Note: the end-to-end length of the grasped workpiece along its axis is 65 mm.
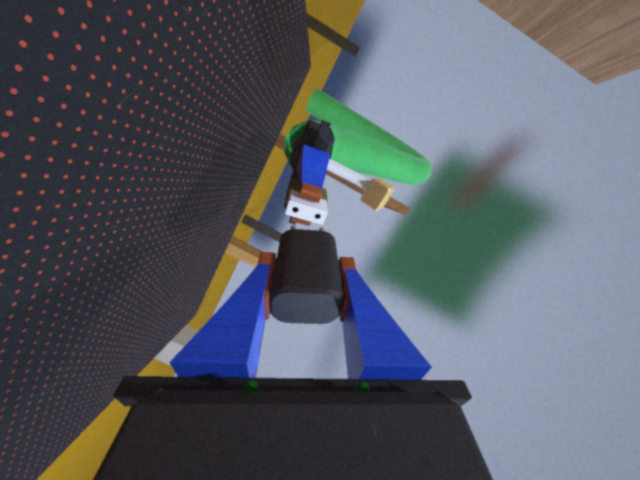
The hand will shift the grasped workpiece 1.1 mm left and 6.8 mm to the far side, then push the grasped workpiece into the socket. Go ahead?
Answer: No. Twist the grasped workpiece 13.6 degrees clockwise, as seen from its back end. Then make that move, and guide it straight in.
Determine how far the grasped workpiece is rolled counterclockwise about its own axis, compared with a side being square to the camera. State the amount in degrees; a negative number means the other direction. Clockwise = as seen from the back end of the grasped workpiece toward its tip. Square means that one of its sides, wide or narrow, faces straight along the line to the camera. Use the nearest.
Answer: -3.4
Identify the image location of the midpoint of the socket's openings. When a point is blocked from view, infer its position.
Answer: (306, 213)
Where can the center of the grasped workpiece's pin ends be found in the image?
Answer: (307, 228)
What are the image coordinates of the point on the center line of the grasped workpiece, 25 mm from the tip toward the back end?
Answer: (307, 252)
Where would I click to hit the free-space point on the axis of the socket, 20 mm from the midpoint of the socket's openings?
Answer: (306, 226)
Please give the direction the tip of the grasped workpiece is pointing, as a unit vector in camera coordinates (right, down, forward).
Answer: [-0.03, -0.61, 0.79]
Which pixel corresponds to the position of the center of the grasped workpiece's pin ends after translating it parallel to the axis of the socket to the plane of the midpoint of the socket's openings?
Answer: (308, 205)
